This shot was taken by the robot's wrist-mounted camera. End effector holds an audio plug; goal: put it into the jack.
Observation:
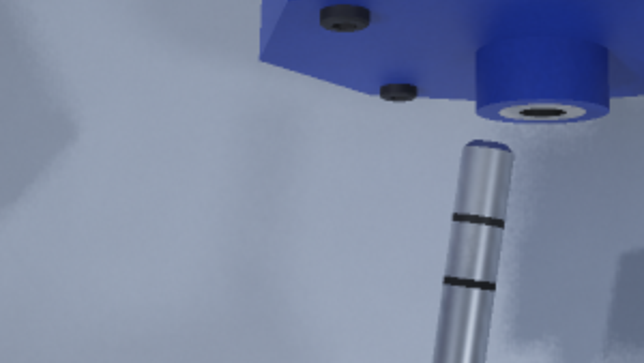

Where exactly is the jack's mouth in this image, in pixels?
[542, 112]

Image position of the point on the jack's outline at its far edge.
[542, 116]

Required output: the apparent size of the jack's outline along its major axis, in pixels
48 px

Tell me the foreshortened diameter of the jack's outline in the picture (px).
9 px

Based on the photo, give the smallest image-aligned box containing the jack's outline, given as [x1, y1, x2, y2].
[518, 107, 566, 116]

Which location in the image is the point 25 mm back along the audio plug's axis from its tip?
[460, 349]

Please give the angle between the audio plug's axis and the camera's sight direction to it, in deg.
82 deg

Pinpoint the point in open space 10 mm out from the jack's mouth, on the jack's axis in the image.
[543, 184]

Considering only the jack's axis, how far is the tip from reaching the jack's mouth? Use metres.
0.0068 m

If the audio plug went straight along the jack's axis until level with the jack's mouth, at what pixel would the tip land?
[489, 88]

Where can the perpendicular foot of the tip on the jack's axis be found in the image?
[543, 161]

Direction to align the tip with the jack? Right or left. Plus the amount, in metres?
right, 0.0068 m

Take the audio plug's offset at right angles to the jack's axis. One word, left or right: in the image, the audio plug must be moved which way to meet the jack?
right

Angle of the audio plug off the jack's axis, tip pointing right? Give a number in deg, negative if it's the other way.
8

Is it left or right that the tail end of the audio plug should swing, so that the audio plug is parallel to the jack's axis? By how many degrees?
right, 8 deg

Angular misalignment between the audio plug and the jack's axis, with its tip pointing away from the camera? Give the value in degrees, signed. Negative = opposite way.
0

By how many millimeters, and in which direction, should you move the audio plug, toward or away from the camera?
16.0 mm away from the camera

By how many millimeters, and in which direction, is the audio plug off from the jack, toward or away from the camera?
16.0 mm toward the camera
